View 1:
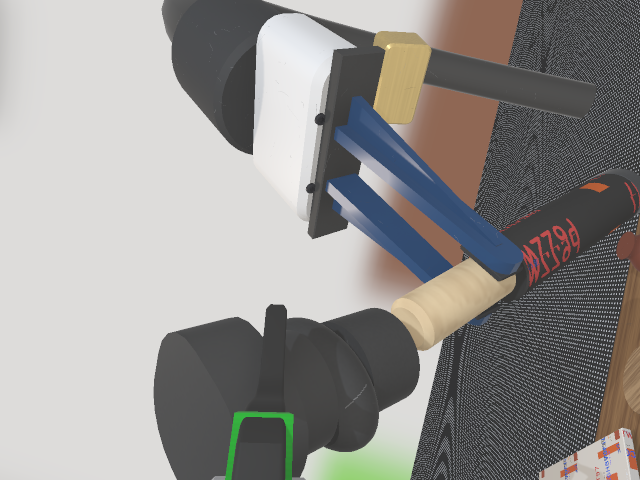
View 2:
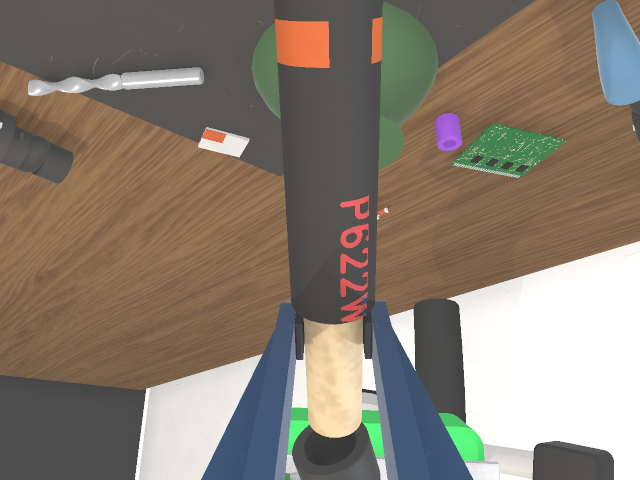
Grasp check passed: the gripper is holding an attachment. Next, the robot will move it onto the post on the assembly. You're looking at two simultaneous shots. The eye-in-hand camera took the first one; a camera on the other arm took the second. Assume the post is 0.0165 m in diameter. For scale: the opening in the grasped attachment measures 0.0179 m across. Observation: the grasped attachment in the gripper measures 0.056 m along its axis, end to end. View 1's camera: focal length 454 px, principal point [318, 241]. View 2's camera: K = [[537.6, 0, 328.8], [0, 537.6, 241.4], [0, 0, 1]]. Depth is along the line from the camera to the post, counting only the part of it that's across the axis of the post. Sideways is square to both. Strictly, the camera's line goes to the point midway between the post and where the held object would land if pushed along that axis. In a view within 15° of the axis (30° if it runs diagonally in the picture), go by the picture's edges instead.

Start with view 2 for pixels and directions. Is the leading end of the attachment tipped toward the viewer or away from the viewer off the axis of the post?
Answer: away

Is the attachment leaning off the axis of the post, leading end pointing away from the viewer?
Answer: yes

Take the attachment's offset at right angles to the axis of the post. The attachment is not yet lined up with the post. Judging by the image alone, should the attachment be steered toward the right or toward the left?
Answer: Toward the right

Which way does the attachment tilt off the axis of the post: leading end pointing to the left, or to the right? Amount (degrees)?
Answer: left, 14 degrees

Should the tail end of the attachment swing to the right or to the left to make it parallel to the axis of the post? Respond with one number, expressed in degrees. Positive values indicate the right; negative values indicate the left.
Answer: -14

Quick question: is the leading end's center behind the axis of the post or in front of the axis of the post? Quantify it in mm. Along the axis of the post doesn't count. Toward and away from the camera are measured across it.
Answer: behind, 2 mm

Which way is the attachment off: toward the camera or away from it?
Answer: Away from the camera, 2 mm.
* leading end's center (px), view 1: [382, 353]
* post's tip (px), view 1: [406, 327]
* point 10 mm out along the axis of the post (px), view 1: [382, 343]
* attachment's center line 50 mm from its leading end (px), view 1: [218, 420]
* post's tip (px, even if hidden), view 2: [335, 421]
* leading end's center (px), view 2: [329, 443]
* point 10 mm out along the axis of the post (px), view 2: [335, 444]
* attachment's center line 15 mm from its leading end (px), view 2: [341, 476]
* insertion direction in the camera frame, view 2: [-0.02, -0.89, -0.45]
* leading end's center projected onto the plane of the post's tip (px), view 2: [329, 417]
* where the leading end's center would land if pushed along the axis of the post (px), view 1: [410, 335]
